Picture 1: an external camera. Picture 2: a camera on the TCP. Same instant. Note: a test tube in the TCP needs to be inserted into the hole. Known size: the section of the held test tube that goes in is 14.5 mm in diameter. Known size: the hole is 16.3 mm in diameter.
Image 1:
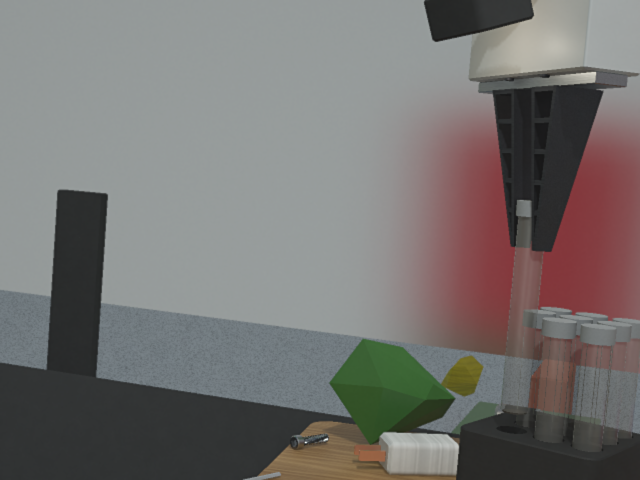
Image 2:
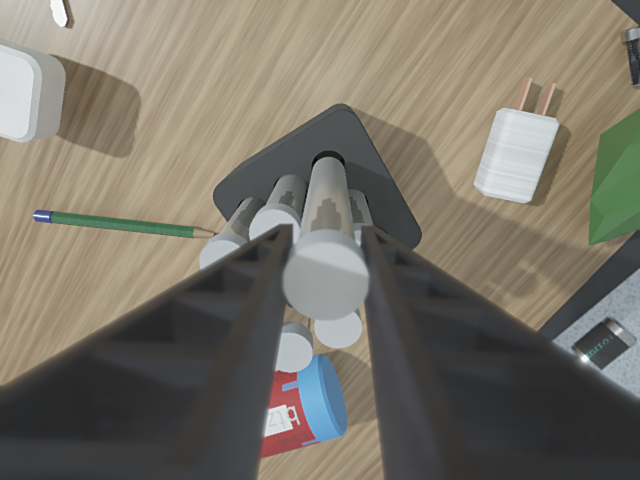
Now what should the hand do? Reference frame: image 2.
It's lined up and straight, so slide it straight in.
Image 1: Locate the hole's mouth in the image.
(511, 429)
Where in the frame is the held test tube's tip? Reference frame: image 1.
(514, 411)
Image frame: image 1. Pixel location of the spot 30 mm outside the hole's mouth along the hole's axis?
(516, 374)
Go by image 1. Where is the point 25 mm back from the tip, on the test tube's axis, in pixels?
(518, 365)
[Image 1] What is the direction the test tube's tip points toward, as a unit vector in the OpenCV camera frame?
[-0.08, 0.99, 0.07]
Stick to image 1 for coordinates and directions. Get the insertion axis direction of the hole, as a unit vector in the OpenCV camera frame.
[-0.08, 0.99, 0.07]
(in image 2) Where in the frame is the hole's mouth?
(328, 168)
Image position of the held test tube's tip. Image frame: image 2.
(328, 173)
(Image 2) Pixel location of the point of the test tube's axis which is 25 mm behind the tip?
(328, 185)
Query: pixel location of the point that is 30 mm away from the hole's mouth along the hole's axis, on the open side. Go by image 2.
(328, 182)
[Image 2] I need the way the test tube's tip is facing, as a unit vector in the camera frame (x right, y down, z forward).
[0.02, -0.34, 0.94]
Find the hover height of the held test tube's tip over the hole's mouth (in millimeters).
9.8
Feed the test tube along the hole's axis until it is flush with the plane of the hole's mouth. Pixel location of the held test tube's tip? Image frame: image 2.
(328, 168)
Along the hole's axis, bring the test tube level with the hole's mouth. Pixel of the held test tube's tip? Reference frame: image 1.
(512, 429)
